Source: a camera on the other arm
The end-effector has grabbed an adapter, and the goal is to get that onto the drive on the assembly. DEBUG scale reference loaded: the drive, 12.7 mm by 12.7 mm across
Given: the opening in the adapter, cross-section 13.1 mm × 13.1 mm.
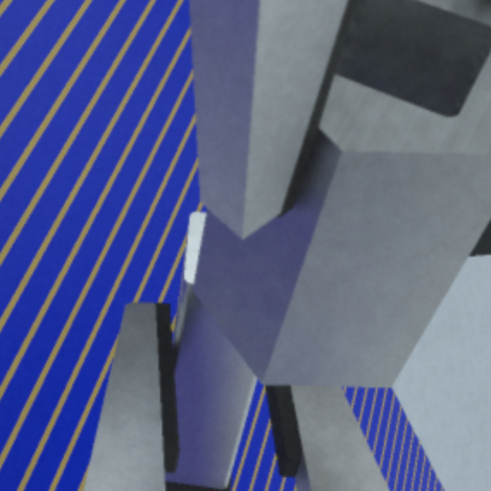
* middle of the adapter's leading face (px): (311, 294)
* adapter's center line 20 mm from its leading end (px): (351, 186)
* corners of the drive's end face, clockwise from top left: (190, 211), (282, 221), (282, 294), (183, 282)
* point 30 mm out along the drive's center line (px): (271, 71)
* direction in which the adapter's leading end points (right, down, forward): [-0.01, 0.61, 0.79]
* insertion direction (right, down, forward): [-0.01, 0.67, 0.75]
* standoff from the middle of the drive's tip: 5.7 mm
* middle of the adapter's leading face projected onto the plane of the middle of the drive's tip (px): (302, 322)
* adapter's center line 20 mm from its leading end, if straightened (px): (349, 175)
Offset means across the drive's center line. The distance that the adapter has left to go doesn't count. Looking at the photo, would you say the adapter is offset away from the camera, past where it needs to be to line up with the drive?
No
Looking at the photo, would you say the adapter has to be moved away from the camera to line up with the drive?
Yes
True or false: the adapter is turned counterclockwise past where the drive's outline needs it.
False
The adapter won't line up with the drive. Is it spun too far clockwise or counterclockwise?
It's spun 23° too far clockwise.
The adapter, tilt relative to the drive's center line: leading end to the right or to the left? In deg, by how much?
1° left
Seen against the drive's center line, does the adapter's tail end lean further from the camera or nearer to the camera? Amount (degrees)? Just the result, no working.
4° nearer
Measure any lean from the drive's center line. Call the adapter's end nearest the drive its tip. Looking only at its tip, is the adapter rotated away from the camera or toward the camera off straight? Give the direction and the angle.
Away from the camera, 4°
